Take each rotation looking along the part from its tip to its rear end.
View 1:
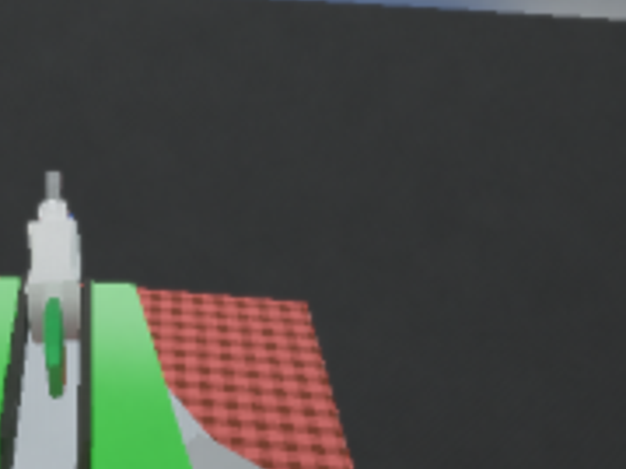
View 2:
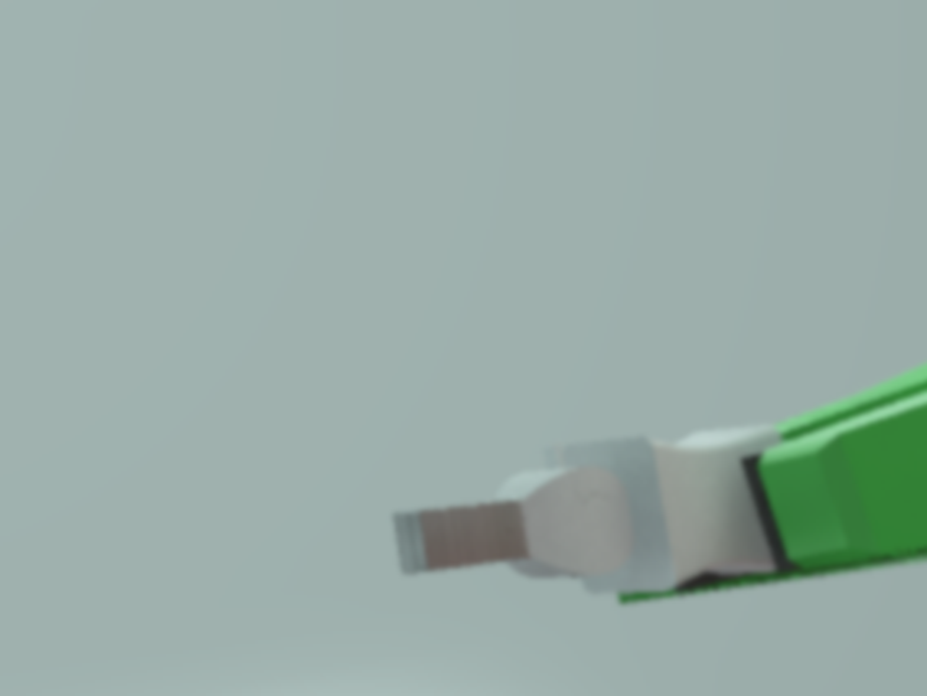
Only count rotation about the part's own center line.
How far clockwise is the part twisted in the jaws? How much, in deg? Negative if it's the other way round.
7
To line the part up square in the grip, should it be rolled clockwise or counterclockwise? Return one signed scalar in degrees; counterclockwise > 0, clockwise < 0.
7
